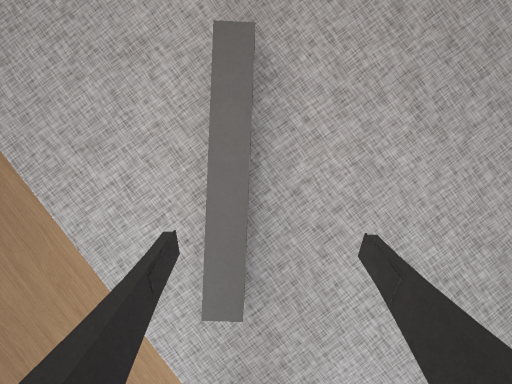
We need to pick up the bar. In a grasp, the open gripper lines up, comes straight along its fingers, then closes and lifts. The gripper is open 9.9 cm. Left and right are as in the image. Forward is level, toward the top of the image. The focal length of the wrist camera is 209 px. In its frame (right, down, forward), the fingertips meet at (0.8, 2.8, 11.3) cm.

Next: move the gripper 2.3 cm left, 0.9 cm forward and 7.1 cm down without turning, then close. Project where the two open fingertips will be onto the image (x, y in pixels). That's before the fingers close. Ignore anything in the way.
(180, 211) and (293, 213)

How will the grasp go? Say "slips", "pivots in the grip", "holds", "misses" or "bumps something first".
misses

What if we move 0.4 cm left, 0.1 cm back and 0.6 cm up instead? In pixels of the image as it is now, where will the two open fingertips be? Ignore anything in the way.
(165, 248) and (359, 250)

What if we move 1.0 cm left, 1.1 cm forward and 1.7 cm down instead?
(170, 218) and (330, 220)

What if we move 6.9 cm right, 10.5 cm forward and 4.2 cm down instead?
(291, 84) and (424, 88)

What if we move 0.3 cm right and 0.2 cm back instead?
(183, 246) and (365, 248)

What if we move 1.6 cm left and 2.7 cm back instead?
(148, 291) and (331, 293)

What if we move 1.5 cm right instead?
(206, 241) and (388, 244)

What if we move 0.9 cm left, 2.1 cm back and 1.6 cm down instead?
(172, 269) and (333, 271)

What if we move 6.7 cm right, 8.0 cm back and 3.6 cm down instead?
(290, 340) and (426, 341)
